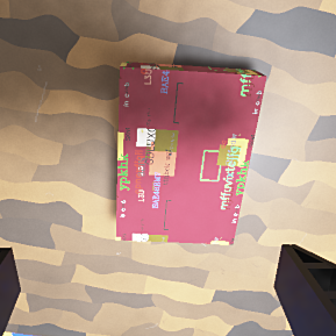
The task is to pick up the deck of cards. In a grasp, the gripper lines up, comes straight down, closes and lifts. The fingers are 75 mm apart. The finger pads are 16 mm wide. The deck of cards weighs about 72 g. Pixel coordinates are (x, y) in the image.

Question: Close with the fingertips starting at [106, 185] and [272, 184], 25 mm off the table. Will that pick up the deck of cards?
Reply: No
